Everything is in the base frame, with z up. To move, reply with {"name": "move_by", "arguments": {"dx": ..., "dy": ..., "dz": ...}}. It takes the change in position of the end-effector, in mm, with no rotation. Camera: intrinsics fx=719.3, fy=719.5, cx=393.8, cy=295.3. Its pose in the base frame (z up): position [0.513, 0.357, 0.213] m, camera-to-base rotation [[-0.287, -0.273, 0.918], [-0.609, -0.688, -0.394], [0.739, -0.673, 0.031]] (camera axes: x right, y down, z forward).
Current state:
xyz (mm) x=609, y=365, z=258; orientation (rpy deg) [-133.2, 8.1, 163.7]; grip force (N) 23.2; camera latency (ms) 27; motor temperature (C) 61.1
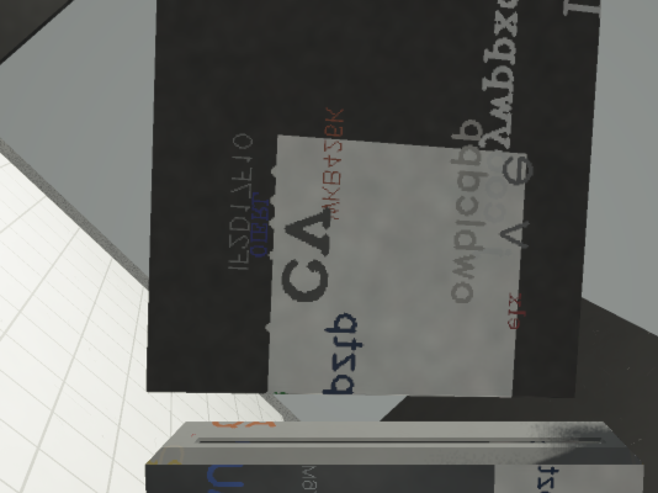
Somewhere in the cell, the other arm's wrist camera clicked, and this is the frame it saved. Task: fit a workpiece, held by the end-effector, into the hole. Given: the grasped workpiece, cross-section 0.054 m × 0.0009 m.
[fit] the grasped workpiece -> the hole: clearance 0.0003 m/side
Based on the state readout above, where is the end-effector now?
x=609, y=365, z=258
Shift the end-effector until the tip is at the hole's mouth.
{"name": "move_by", "arguments": {"dx": 4, "dy": -10, "dz": -2}}
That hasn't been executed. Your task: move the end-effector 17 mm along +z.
{"name": "move_by", "arguments": {"dx": 0, "dy": 0, "dz": 17}}
